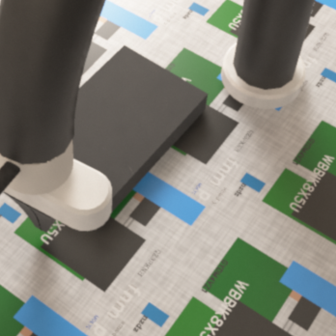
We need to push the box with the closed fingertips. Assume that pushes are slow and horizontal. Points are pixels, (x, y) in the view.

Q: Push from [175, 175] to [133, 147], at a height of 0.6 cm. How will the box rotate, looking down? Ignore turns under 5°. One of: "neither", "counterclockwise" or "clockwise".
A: neither
